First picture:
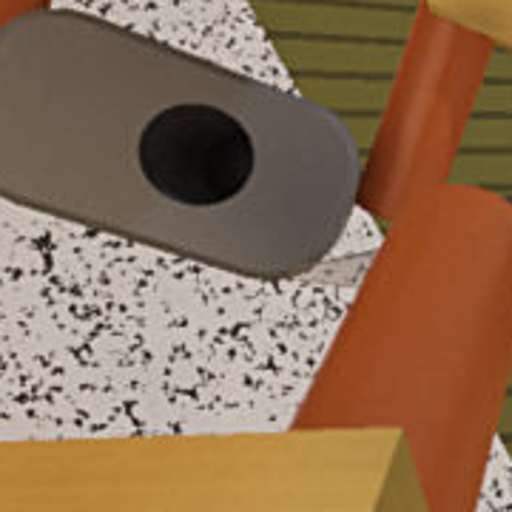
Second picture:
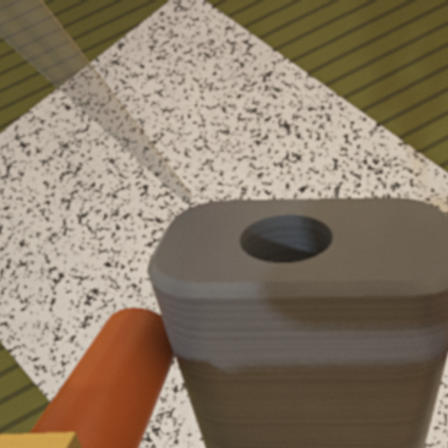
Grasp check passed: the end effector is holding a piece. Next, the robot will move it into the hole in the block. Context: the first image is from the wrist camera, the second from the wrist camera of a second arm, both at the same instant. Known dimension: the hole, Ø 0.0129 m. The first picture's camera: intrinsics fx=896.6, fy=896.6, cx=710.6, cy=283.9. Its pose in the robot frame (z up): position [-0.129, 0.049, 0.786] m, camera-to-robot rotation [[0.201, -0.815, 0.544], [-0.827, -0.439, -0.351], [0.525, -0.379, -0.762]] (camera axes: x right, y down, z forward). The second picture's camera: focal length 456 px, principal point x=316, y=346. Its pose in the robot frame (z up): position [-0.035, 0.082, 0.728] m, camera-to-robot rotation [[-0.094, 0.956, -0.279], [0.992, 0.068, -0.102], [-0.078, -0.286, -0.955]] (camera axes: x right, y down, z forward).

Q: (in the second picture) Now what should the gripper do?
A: Tilt the piece's back end 28° right and 9° away from the camera, pivoting on its tip. Move the piece 13.1 mm right and 13.3 mm towards the camera. Then push it straight in.

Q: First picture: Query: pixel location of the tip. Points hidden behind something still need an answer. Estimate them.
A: x=295, y=274

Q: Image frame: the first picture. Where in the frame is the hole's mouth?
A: x=197, y=155

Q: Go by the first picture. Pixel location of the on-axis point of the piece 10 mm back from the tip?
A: x=332, y=272

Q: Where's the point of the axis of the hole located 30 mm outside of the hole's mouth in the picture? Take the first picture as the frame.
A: x=140, y=136

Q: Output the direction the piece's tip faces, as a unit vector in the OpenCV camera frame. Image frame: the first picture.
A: [-0.76, 0.02, 0.65]

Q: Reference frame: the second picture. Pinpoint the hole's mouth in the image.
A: x=286, y=237

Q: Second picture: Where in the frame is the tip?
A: x=188, y=199

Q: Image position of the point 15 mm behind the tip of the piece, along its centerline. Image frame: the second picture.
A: x=111, y=115

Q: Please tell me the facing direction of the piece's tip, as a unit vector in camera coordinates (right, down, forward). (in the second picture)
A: [0.44, 0.46, 0.77]

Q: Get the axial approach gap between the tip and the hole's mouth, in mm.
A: 0.9

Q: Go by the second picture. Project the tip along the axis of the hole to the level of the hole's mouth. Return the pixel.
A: x=189, y=204

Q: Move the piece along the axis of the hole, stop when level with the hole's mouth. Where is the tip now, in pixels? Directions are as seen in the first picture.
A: x=295, y=273
